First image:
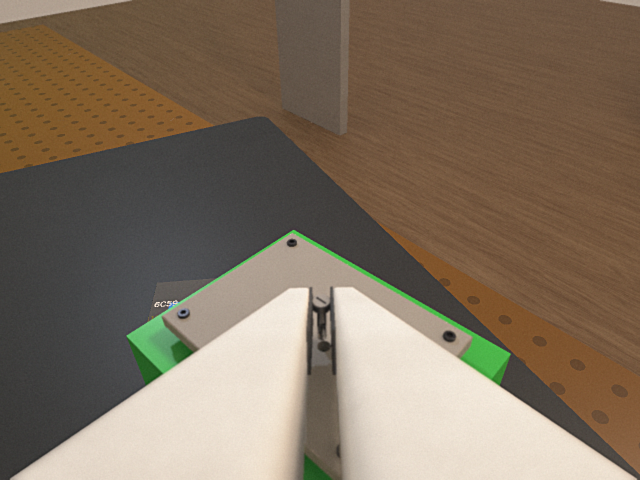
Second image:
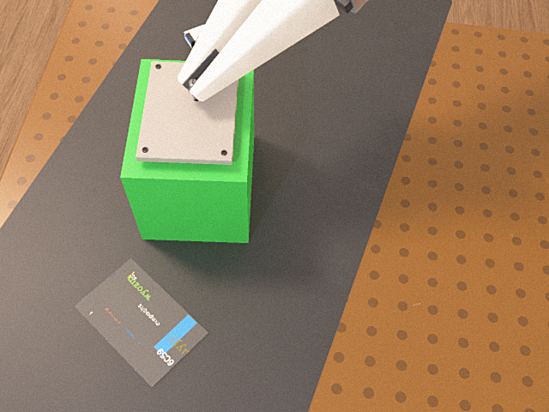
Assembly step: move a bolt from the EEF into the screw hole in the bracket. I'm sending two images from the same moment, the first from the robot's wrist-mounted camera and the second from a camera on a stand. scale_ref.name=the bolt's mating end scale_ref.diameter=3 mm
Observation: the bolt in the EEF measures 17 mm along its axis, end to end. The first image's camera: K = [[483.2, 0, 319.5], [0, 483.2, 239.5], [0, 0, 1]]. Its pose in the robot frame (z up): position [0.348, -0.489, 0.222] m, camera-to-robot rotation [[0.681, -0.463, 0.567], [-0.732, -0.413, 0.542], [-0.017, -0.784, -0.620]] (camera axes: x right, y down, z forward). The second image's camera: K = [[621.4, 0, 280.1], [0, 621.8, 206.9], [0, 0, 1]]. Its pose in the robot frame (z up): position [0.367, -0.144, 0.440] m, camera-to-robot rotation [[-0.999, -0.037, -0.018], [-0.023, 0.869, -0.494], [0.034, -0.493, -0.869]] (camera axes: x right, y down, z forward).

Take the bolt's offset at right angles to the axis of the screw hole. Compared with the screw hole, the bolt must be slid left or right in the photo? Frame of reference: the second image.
Right
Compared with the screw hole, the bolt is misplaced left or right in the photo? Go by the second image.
Left
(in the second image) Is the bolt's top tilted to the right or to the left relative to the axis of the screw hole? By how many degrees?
0.9° right
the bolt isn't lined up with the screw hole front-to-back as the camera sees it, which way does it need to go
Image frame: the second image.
back, away from the camera
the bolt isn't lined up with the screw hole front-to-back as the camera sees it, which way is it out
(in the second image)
forward, toward the camera
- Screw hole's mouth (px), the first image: (323, 346)
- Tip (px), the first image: (322, 336)
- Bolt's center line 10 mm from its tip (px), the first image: (321, 315)
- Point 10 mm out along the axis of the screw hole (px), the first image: (323, 324)
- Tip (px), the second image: (194, 98)
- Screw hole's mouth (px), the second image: (196, 98)
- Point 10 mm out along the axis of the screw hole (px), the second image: (195, 89)
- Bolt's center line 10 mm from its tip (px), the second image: (193, 88)
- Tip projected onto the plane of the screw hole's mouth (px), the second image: (195, 100)
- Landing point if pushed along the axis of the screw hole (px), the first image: (322, 342)
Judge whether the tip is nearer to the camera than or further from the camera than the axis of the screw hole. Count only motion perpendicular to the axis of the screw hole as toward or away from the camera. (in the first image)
Further
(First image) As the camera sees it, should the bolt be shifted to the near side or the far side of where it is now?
the near side
